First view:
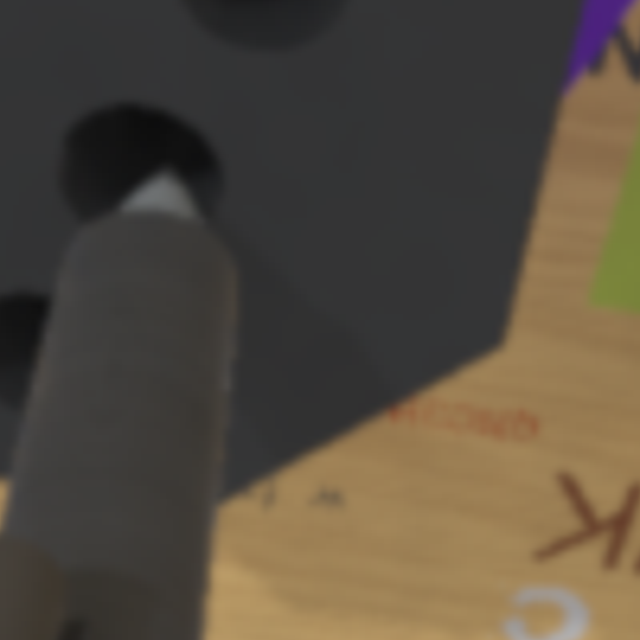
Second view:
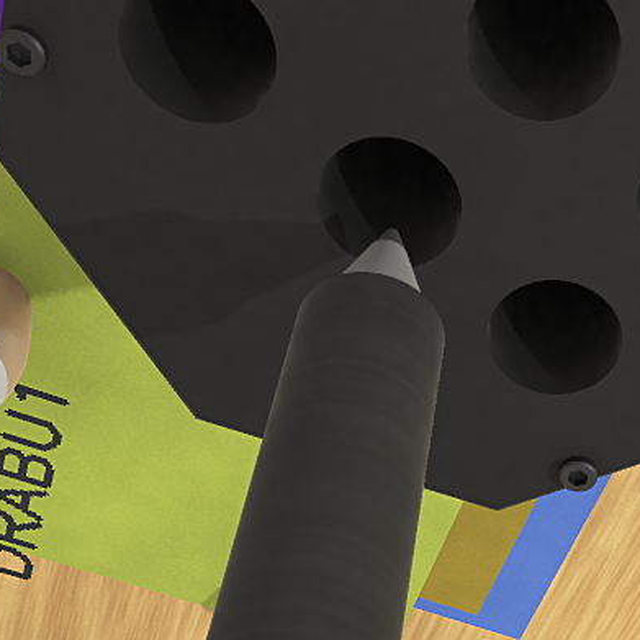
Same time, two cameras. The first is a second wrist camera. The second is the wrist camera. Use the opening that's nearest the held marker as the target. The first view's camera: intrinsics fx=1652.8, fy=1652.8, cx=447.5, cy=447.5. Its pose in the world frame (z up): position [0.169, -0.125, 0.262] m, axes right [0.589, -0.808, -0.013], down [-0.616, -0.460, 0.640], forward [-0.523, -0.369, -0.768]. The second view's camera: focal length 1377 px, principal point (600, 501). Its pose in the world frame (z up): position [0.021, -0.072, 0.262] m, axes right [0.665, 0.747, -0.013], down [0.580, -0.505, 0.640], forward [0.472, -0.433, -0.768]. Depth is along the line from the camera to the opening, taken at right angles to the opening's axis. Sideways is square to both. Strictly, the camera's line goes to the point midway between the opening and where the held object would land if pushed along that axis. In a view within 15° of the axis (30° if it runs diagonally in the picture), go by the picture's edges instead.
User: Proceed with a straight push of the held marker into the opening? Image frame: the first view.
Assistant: Not yet. Tilt the held marker's tail end 3° left and 2° away from the camera, pivoting on its leading end. Shift the held marker 3.1 mm left and 2.2 mm away from the camera. Then slide it straight in.
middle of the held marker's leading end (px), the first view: (169, 177)
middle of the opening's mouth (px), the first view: (140, 178)
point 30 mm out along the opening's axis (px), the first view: (94, 328)
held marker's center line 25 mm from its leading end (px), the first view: (148, 296)
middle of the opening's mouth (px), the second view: (389, 204)
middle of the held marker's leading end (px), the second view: (392, 234)
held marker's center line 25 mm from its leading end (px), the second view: (368, 345)
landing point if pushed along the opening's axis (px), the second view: (393, 229)
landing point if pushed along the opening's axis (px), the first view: (170, 171)
